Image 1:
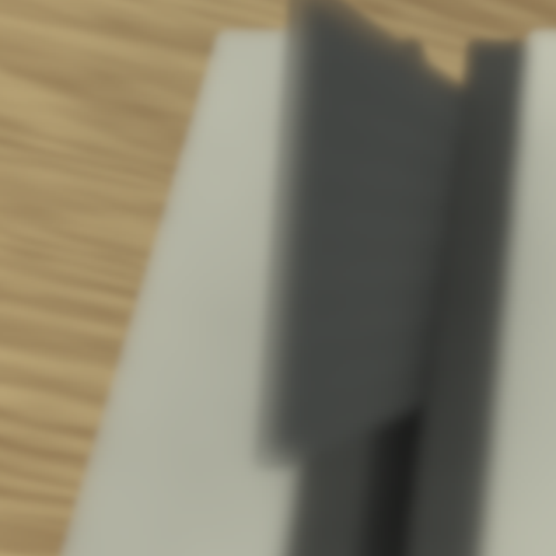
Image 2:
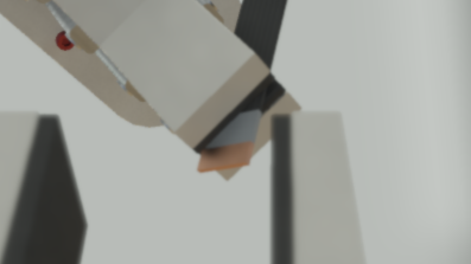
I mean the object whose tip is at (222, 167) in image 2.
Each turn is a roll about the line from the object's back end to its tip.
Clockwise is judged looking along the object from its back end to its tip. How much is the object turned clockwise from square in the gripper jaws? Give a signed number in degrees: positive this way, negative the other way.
4.4
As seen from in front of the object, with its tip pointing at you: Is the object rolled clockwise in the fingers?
no
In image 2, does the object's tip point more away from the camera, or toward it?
toward
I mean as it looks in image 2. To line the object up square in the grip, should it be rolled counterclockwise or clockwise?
clockwise
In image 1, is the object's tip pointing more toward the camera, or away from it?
away
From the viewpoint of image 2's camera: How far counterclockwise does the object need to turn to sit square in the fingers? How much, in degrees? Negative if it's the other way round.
-4.4
